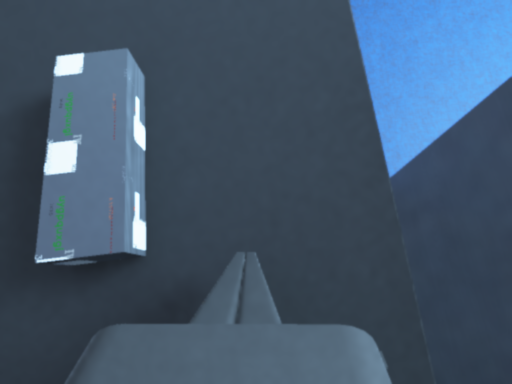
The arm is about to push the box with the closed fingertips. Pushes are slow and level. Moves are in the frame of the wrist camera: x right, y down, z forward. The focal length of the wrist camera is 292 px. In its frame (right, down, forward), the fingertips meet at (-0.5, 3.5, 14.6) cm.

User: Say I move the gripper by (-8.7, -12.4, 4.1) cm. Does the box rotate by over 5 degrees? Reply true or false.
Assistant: true

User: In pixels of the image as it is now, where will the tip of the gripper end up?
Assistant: (112, 52)

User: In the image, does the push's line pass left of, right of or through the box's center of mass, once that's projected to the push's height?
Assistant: Right of it
